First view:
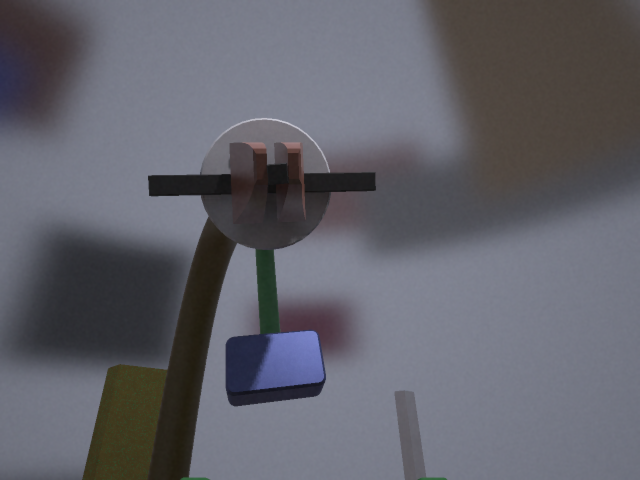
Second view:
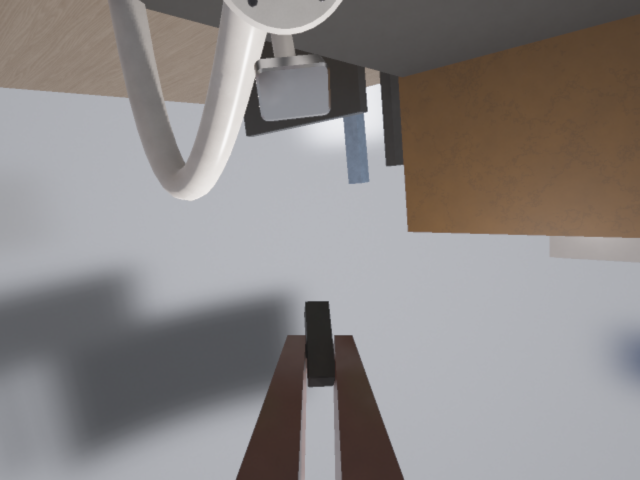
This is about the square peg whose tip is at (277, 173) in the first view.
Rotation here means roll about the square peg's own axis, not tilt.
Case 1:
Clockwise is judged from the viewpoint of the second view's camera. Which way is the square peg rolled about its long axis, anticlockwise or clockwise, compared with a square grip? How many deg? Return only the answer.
clockwise, 5°

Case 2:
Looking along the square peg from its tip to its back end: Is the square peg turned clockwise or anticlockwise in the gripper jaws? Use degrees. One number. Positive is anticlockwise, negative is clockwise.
5
